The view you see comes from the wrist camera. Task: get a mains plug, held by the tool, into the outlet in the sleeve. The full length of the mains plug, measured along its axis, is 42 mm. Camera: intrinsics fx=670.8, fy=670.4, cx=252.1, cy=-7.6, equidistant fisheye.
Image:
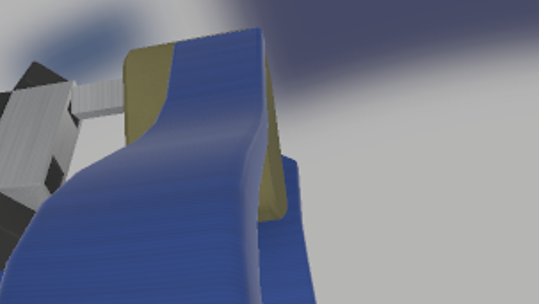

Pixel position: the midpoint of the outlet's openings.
(65, 141)
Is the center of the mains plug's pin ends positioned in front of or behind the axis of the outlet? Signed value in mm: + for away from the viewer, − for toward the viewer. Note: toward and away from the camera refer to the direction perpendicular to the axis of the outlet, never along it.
-2.4
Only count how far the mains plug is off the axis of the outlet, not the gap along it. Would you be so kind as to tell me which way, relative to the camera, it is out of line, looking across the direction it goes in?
Toward the camera
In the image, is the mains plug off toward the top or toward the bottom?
Bottom
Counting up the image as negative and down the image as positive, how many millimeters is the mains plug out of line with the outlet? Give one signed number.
+2.6 mm
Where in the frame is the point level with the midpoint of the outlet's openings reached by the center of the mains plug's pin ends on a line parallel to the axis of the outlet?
(62, 153)
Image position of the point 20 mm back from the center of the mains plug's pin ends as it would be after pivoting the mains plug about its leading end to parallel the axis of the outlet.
(164, 139)
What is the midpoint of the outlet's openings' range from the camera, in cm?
14.6 cm
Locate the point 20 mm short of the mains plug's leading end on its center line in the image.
(164, 139)
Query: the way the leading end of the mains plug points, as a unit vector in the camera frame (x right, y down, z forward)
[-0.98, 0.19, 0.11]
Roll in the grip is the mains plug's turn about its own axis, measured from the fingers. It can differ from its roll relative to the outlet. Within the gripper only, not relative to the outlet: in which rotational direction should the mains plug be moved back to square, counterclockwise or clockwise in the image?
Clockwise
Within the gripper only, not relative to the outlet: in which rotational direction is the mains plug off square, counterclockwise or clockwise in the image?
Counterclockwise
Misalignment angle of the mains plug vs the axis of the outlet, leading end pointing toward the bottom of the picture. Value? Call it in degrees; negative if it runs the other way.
0
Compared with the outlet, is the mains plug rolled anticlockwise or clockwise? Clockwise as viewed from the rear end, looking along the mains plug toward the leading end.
anticlockwise
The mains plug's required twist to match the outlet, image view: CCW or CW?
CW
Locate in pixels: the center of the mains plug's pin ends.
(74, 152)
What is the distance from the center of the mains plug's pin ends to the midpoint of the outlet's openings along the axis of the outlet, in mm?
2.7
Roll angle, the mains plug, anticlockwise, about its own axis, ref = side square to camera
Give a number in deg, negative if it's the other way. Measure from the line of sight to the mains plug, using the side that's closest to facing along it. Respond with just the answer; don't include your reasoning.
-19
